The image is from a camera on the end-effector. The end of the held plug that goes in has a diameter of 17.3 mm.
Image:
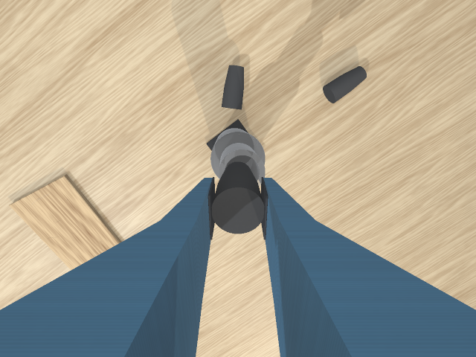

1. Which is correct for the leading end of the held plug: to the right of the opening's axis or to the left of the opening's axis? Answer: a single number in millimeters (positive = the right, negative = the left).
-2.7
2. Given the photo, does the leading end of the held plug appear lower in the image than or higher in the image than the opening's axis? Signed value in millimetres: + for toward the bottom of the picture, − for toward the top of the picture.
-1.2
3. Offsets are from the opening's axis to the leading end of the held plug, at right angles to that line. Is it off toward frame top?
Yes
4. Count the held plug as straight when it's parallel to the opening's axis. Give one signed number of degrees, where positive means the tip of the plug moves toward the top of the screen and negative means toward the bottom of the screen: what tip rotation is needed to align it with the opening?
-8.9
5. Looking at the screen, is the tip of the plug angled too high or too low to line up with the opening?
Too high
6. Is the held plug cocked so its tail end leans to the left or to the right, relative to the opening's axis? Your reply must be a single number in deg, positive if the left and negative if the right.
2.6
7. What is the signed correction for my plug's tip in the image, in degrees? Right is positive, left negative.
-2.6°
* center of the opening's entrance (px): [242, 172]
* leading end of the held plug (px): [237, 174]
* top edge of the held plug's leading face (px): [237, 161]
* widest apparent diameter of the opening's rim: 35 px
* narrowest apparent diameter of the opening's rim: 34 px
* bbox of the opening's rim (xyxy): [224, 155, 259, 189]
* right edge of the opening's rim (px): [259, 172]
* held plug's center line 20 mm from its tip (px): [237, 193]
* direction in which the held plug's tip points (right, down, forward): [0.00, -0.38, 0.92]
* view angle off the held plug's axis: 21.7 degrees
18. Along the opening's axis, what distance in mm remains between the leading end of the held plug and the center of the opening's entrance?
Unclear from nearly end-on: about 0 to 14 mm. A look from the side would help.
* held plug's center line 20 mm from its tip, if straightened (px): [240, 185]
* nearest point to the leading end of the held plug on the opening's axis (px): [243, 177]
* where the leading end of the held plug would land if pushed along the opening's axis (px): [236, 170]
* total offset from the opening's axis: 3.0 mm
